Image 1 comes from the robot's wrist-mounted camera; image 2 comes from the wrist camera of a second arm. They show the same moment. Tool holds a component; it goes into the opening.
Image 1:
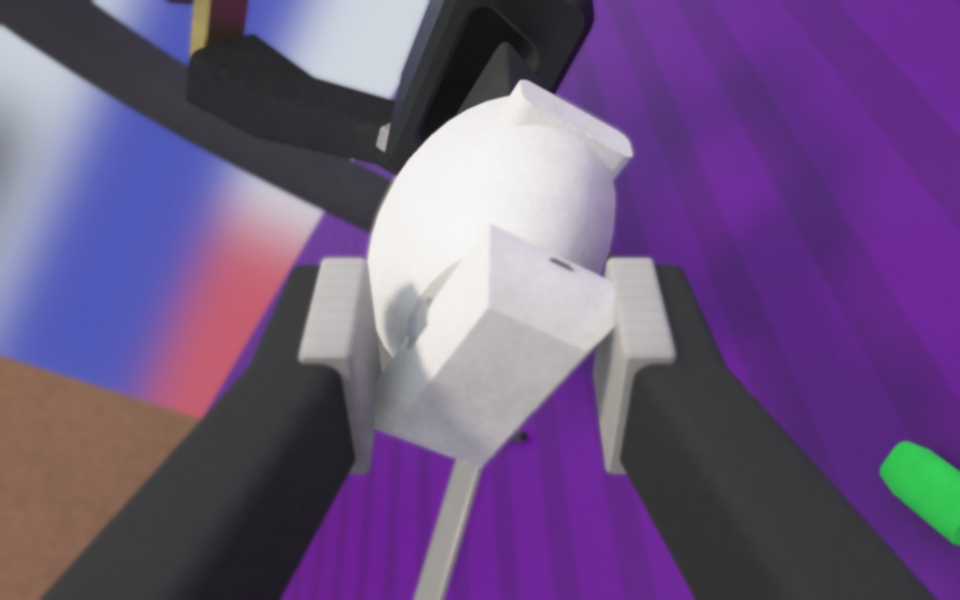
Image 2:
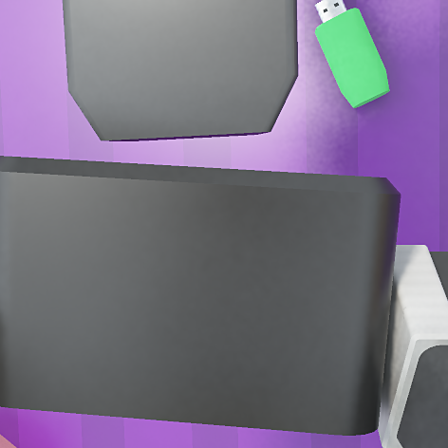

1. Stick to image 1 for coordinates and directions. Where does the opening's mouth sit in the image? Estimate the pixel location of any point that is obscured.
(477, 92)

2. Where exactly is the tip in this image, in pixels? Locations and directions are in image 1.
(487, 105)

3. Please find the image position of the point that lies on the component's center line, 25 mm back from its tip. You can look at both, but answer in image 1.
(487, 170)

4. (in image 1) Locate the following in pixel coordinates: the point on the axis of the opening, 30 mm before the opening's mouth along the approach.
(470, 182)

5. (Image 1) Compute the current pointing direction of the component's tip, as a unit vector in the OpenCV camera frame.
[0.01, -0.65, 0.76]

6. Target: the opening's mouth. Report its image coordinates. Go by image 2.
(190, 166)

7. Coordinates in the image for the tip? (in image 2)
(189, 137)

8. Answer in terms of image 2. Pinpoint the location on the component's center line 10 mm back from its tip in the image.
(186, 63)

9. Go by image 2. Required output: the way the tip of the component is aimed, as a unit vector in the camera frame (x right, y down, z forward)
[0.04, 0.99, 0.15]

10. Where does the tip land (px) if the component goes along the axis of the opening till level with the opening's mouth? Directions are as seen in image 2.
(187, 166)

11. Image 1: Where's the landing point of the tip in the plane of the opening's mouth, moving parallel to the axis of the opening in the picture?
(488, 94)

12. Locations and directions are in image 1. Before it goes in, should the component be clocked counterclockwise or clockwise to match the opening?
counterclockwise

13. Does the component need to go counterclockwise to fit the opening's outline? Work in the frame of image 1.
Yes

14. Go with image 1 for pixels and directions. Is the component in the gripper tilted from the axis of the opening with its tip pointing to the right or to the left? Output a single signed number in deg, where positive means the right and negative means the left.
-1

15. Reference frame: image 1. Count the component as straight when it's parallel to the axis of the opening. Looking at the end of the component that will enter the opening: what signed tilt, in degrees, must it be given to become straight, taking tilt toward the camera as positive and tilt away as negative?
6°

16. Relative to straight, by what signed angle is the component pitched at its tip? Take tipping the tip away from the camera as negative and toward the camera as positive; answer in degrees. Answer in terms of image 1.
-6°

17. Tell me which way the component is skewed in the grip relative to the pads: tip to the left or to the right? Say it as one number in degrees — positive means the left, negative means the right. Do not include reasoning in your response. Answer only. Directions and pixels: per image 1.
0

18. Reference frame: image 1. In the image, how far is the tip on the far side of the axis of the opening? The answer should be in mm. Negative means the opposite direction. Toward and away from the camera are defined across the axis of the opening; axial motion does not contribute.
0.2

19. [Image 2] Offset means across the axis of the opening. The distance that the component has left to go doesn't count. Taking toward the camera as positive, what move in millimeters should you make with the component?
2.2 mm
